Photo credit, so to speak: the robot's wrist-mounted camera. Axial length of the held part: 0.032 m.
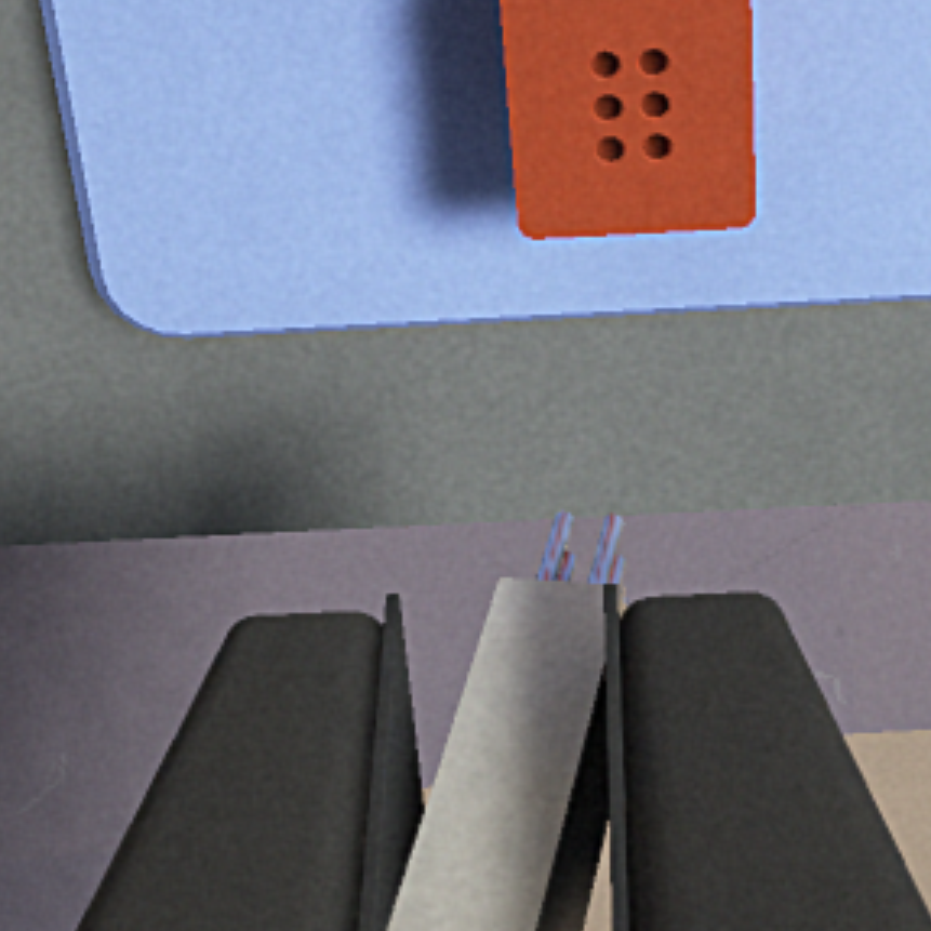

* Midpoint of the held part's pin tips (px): (591, 560)
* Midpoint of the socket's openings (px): (631, 107)
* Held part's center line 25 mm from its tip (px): (496, 904)
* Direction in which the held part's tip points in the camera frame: [0.19, -0.56, 0.80]
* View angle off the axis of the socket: 27°
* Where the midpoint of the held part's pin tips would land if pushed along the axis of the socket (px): (588, 358)
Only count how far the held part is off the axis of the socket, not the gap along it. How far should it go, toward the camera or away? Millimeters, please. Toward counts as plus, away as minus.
+15.9 mm
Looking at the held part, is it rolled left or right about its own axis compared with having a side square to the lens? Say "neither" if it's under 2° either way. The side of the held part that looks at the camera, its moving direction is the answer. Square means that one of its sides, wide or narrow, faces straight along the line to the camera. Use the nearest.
Left
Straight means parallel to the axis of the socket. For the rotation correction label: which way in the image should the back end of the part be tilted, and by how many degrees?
Right, 10°
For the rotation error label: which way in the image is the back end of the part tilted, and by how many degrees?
Left, 10°
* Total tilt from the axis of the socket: 10°
